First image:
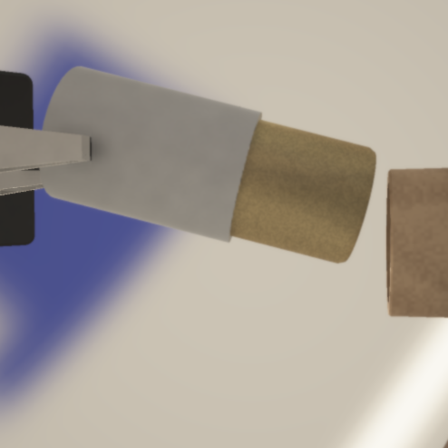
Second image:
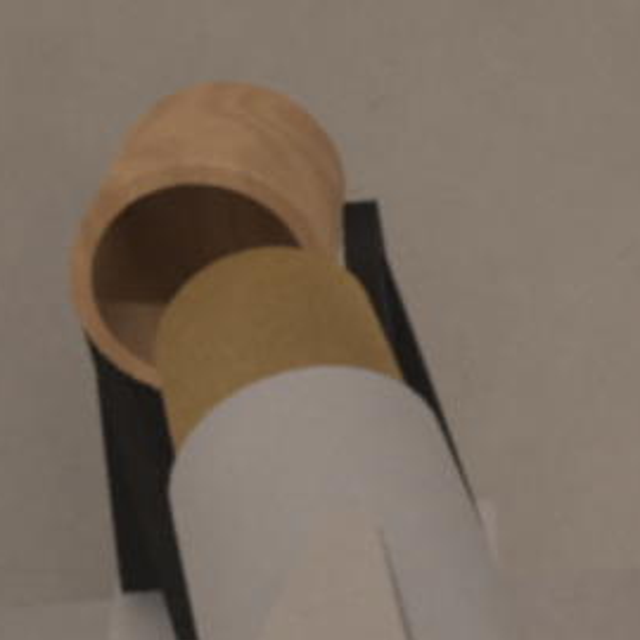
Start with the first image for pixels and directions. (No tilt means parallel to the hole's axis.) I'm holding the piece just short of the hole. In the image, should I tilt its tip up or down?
Up

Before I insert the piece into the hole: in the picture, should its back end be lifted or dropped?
Dropped

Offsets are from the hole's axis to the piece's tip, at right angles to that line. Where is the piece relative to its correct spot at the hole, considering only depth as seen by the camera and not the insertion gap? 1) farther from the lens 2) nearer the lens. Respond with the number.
2

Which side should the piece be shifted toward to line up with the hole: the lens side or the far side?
the far side

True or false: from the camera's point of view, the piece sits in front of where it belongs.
True

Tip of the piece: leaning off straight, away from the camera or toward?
Away

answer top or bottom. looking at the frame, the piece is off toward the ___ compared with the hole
top

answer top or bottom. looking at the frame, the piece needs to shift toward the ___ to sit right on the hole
bottom
